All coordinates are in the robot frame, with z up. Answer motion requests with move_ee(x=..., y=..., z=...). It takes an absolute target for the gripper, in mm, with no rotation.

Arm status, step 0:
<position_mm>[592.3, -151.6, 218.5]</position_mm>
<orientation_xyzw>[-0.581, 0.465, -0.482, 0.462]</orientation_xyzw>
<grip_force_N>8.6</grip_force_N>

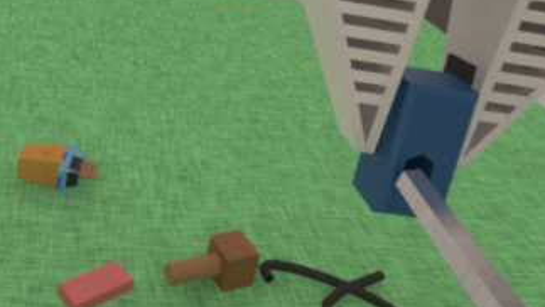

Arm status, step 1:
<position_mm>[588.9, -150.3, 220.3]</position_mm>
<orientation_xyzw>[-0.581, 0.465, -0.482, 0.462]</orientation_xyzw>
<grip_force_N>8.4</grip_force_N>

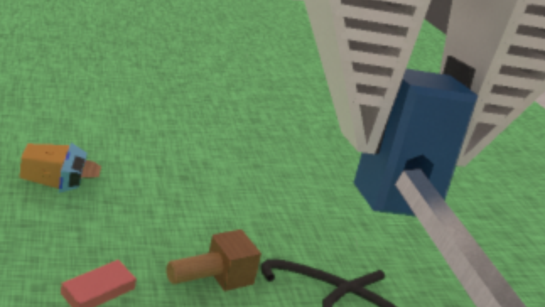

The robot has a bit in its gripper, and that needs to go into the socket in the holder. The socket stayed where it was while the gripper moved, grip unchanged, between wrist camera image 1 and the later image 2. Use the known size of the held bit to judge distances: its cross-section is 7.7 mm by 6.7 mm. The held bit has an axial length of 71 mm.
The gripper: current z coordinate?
220.3
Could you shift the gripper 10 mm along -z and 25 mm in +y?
move_ee(x=588.9, y=-125.3, z=210.3)
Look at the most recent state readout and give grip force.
8.4 N
